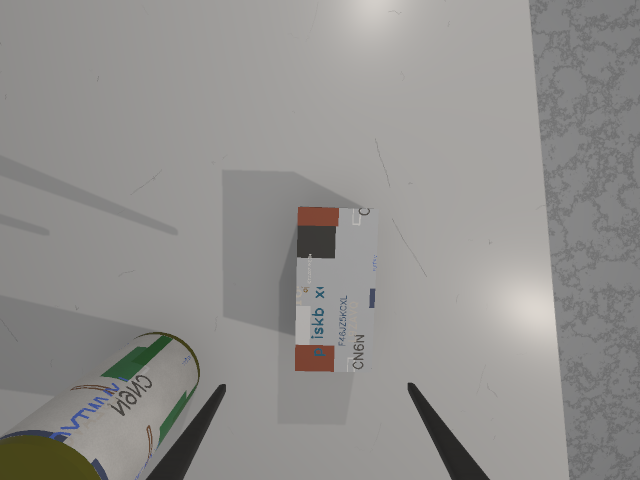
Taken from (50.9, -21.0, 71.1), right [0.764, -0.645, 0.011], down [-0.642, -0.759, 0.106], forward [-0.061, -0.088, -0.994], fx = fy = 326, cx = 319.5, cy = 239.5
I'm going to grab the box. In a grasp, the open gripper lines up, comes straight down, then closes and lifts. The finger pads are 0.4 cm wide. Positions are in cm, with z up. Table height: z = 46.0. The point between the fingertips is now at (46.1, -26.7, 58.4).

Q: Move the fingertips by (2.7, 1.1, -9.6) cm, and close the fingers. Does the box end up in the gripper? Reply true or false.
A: true

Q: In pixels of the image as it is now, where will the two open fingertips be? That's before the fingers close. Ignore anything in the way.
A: (282, 276) and (390, 275)

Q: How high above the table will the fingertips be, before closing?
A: 2.8 cm

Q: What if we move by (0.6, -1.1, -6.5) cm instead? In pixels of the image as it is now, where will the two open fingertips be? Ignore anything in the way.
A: (274, 335) and (396, 335)

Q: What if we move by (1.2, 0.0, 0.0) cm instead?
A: (246, 370) and (429, 369)

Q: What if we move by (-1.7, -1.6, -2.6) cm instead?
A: (237, 402) and (386, 401)

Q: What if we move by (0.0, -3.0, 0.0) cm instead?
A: (273, 438) and (451, 437)
